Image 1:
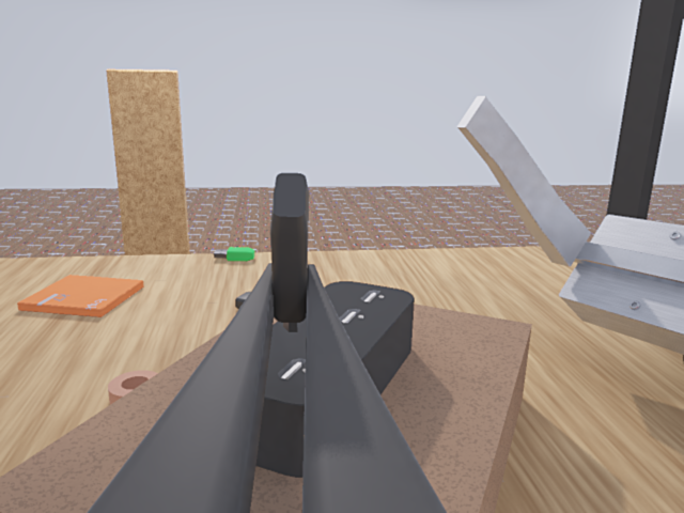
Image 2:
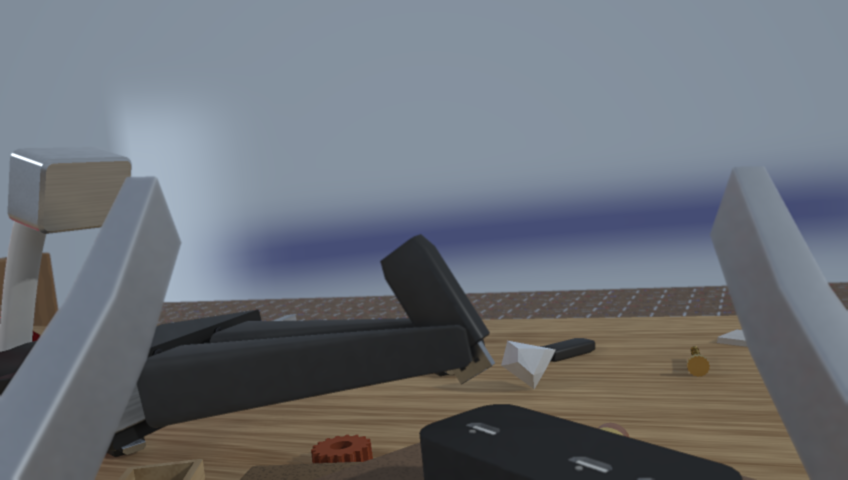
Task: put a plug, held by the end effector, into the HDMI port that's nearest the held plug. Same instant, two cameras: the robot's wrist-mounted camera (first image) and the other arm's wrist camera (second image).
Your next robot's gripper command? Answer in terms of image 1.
Tilt the plug's top 30 deg further from the camera, pivoting on its tip. Roll it 26 deg clockwise, as seen from its top. Then guide it straight in.
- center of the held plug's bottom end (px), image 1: (291, 314)
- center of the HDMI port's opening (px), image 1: (291, 367)
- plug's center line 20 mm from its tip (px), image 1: (290, 272)
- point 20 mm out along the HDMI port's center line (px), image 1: (291, 310)
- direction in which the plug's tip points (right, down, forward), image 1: [-0.06, 0.68, 0.73]
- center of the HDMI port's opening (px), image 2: (484, 427)
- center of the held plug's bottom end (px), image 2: (479, 373)
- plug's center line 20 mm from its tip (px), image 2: (447, 322)
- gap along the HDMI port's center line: 18.7 mm
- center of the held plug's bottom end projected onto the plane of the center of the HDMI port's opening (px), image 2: (484, 427)
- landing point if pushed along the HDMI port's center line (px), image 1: (291, 367)
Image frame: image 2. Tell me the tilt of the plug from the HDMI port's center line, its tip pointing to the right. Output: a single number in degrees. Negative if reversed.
27
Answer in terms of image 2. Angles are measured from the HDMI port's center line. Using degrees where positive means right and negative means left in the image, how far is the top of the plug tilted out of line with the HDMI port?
-27°
